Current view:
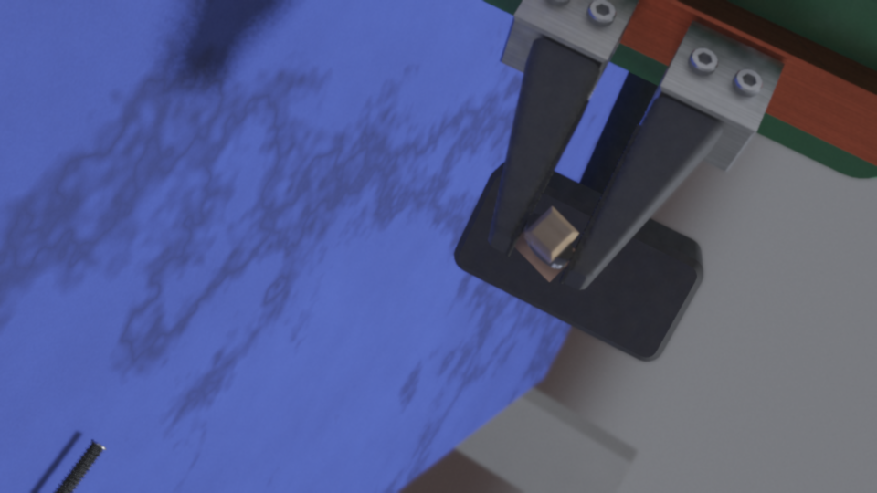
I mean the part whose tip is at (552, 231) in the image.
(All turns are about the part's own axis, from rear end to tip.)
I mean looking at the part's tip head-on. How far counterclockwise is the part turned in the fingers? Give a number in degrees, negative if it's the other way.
-19
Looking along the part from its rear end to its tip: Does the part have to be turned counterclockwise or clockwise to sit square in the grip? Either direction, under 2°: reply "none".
Clockwise
